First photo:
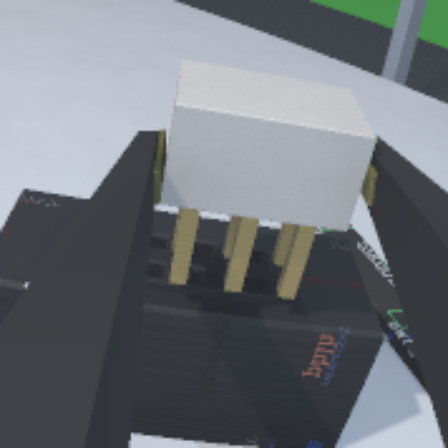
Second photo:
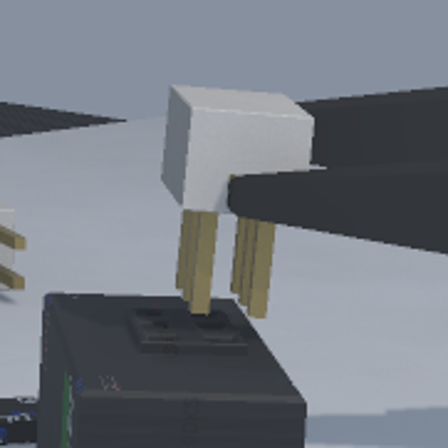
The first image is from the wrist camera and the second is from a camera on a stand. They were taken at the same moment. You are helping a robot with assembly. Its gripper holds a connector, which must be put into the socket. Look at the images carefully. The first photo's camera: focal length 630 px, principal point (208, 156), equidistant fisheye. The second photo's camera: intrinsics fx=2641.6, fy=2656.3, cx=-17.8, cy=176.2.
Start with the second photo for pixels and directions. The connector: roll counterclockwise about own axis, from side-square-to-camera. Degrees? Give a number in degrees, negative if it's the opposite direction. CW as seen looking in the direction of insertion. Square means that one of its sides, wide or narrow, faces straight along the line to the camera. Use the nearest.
9
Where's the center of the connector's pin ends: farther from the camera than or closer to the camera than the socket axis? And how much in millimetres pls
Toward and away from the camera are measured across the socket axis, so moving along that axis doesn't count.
7 mm farther
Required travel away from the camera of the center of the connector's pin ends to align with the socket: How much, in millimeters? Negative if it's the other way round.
-7
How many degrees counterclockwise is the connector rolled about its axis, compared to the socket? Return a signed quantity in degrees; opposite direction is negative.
0
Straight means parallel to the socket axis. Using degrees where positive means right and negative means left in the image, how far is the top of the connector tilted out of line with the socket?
3°
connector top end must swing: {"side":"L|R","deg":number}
{"side":"L","deg":3}
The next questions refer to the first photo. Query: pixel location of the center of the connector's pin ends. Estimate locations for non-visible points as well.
(231, 269)
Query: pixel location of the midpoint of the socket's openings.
(204, 261)
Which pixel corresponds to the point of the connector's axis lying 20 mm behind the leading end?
(249, 194)
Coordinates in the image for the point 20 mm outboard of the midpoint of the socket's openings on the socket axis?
(219, 188)
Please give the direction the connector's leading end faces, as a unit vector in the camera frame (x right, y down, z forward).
[-0.17, 0.88, 0.45]
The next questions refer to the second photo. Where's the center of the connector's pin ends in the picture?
(219, 302)
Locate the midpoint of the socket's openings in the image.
(184, 325)
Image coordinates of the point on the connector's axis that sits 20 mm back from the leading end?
(229, 208)
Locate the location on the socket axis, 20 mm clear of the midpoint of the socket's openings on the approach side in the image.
(189, 230)
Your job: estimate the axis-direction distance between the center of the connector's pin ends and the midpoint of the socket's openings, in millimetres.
4
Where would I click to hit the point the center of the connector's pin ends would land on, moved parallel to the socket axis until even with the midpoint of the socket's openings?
(218, 320)
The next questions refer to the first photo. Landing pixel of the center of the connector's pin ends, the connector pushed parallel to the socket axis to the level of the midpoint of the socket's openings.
(228, 283)
